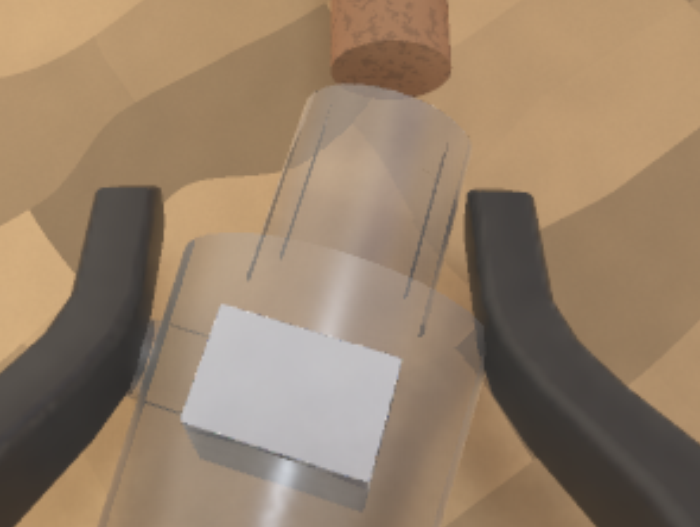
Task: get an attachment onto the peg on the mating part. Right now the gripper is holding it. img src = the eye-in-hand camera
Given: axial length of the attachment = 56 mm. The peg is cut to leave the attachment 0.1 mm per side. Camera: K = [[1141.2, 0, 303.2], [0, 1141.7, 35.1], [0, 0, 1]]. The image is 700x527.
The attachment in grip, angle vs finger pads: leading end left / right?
right

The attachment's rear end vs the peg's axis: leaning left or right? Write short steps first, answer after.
Leading end at (387, 128)
30 mm back along its center line: (320, 350)
If it were straight, that would be at (393, 360)
The difference has a component of 72.5 px left
At about 8.59 px/mm, that's 72.5 / 8.59 = 8.4 mm
Its rear end leans asin(8.4 / 30) = 16° that way, so its leading end points right
Final answer: left
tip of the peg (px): (391, 71)
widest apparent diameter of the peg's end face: 120 px
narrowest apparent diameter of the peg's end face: 59 px
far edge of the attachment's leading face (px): (388, 164)
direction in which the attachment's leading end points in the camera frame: [0.30, -0.83, 0.48]
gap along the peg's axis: 7.4 mm
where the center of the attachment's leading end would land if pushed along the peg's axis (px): (386, 78)
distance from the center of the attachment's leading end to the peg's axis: 2.0 mm
